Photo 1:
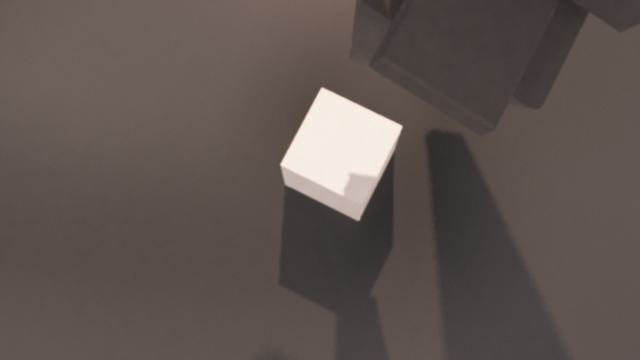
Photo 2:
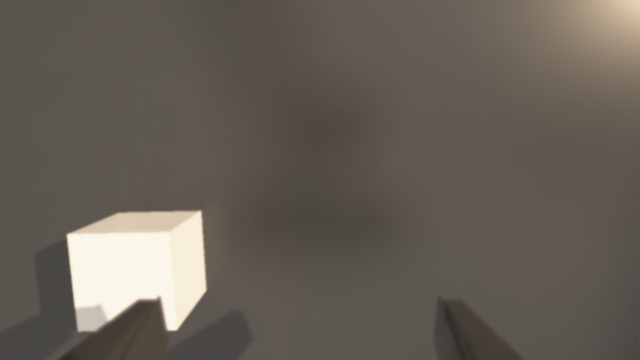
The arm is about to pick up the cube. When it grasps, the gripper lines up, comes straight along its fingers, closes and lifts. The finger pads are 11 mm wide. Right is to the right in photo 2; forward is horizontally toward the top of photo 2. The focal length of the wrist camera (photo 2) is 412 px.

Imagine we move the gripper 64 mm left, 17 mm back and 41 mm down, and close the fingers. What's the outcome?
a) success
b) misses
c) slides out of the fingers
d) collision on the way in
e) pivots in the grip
d
